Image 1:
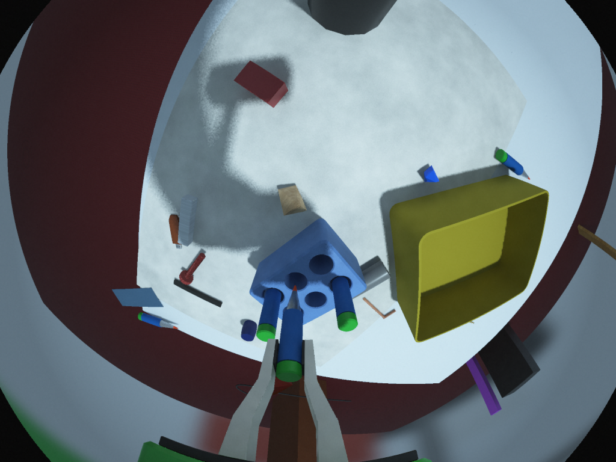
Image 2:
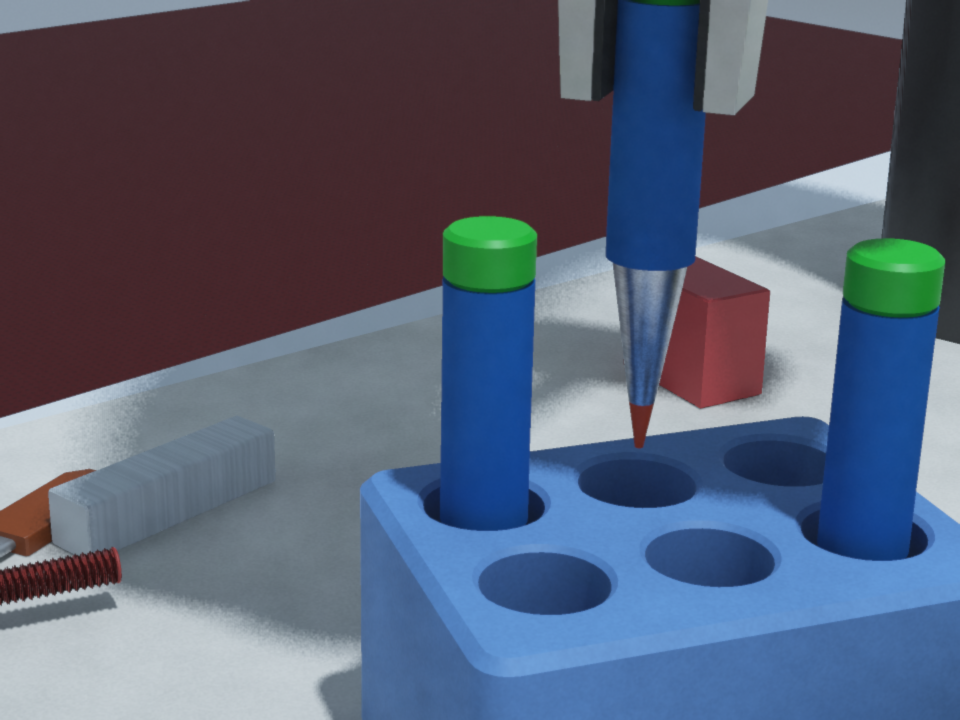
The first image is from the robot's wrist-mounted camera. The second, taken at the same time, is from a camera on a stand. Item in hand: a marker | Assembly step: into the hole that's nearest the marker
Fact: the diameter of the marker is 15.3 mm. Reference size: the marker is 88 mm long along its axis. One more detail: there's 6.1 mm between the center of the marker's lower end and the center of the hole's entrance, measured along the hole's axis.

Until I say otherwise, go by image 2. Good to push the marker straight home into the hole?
Yes. It's lined up and straight, so guide it straight in.
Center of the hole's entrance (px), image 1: x=295, y=282
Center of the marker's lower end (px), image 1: x=295, y=285
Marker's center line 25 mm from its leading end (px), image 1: x=293, y=305
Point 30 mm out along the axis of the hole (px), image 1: x=294, y=305
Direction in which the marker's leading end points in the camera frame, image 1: [0.00, -0.42, 0.91]
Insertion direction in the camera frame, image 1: [0.00, -0.42, 0.91]
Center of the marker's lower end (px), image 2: x=638, y=446
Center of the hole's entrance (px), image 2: x=637, y=479
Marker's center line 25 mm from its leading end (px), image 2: x=646, y=314
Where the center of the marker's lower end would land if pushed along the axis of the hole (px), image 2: x=637, y=477
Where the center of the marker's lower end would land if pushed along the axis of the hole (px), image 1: x=295, y=281
